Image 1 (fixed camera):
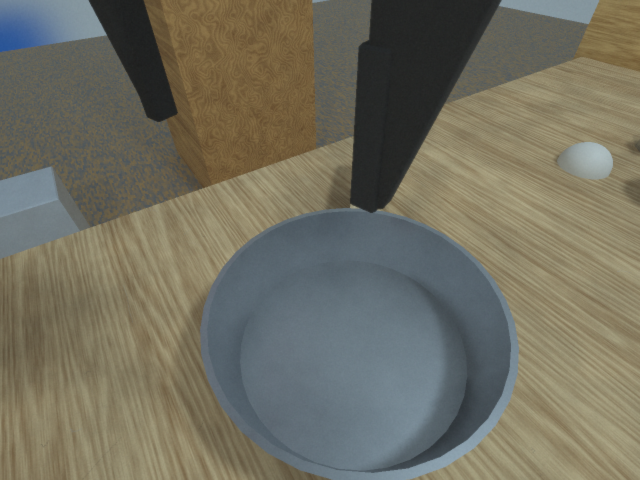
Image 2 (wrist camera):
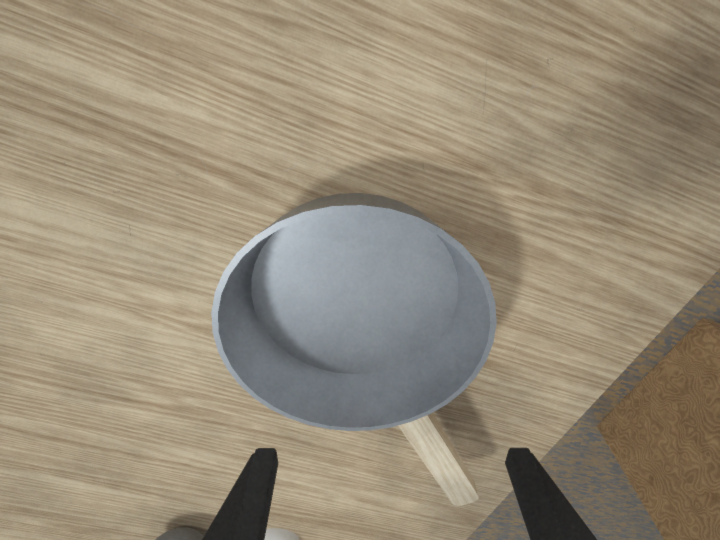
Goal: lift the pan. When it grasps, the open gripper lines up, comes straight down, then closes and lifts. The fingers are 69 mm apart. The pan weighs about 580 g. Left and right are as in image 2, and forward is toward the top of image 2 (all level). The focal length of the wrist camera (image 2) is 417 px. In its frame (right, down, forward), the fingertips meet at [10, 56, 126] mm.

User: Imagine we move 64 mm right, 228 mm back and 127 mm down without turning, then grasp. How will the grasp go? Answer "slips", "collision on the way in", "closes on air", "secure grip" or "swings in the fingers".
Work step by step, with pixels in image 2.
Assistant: Open fingertips: [406, 494] and [488, 494]
Their height above the table: 27 mm
Way in: clear.
Between the pads: nothing. They close 4 mm to the side of it.
Answer: closes on air
